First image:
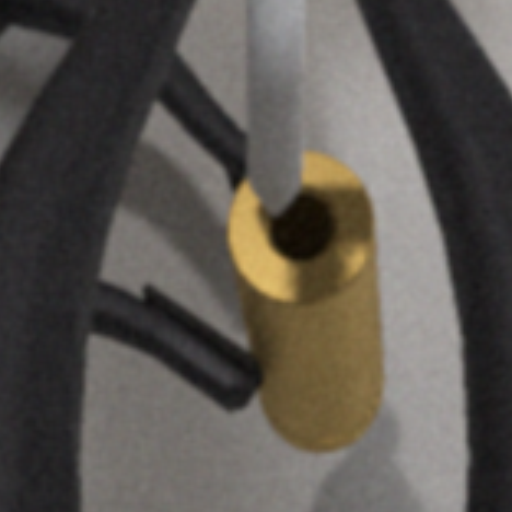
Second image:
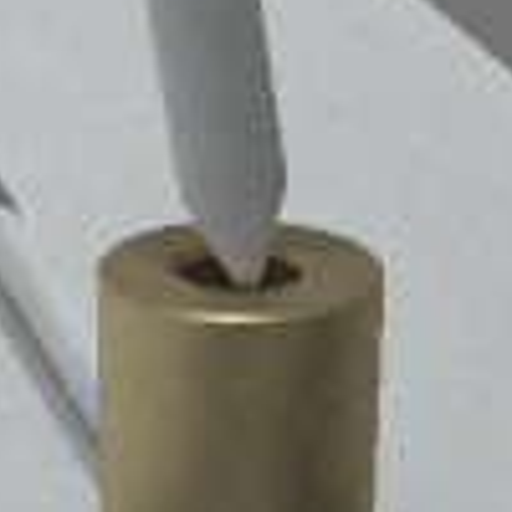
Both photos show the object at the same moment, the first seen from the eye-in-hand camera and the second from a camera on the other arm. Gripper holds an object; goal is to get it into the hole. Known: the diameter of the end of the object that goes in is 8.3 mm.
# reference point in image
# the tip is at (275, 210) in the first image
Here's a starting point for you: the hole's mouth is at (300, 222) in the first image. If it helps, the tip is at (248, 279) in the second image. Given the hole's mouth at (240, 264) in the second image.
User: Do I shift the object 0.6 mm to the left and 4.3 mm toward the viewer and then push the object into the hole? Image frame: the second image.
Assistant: No. That move goes the wrong way. Swing the object's rear end 9° to the right, pivoting on its tip. Move the object 0.6 mm to the left and 4.3 mm away from the viewer. Then guide it straight in.
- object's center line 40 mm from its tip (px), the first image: (275, 15)
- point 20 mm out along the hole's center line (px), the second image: (244, 11)
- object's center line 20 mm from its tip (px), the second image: (206, 23)
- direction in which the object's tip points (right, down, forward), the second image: [0.16, 0.93, 0.34]
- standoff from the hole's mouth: 0.3 mm
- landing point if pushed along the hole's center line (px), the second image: (248, 283)
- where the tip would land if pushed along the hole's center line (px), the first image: (275, 211)
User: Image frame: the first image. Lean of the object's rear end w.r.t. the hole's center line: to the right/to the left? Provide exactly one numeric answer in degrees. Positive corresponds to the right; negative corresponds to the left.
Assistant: +6
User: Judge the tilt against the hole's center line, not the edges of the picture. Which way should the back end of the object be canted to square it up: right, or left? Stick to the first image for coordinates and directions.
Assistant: It should be canted left.
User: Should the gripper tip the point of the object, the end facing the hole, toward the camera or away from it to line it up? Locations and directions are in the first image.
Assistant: Away from it
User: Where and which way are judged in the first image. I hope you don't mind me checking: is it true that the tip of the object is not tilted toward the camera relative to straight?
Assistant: No
